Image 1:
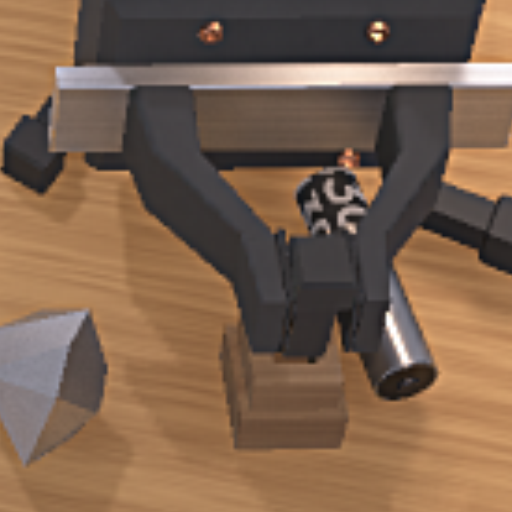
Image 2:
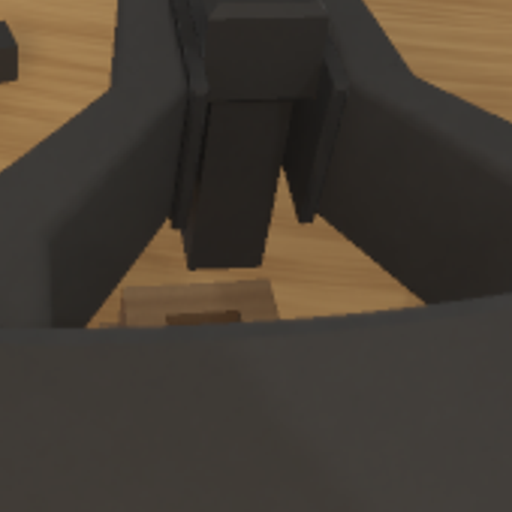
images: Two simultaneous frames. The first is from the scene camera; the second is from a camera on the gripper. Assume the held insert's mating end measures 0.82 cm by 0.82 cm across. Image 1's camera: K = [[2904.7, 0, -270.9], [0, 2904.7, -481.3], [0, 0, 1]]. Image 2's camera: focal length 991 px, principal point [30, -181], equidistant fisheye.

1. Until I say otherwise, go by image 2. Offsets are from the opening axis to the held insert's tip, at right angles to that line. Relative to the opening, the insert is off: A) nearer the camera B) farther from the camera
B
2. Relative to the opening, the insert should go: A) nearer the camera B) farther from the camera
A
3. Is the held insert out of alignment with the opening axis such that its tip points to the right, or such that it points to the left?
Right
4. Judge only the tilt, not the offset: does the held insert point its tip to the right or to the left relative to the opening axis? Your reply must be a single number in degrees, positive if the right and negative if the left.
2
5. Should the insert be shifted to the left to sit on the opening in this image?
No
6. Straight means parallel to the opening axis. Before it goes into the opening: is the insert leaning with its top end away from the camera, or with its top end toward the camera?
away
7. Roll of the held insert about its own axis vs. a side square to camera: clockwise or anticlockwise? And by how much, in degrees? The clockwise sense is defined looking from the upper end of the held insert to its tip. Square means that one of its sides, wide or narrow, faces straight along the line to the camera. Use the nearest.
Anticlockwise, 15°
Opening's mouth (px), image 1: [292, 344]
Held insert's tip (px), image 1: [300, 338]
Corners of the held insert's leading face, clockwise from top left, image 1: [278, 320], [318, 319], [323, 357], [283, 358]
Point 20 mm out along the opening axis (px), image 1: [304, 291]
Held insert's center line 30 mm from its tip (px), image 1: [321, 269]
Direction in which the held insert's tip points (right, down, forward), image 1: [0.01, 0.66, 0.75]
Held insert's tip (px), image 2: [219, 244]
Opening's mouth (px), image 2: [208, 342]
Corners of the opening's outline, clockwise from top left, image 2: [165, 314], [239, 309], [252, 369], [174, 375]
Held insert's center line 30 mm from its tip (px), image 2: [253, 16]
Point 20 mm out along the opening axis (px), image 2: [233, 230]
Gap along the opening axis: 11.4 mm
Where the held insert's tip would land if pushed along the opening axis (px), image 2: [206, 304]
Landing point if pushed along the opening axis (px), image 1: [294, 368]
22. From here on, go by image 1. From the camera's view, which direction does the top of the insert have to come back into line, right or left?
Left
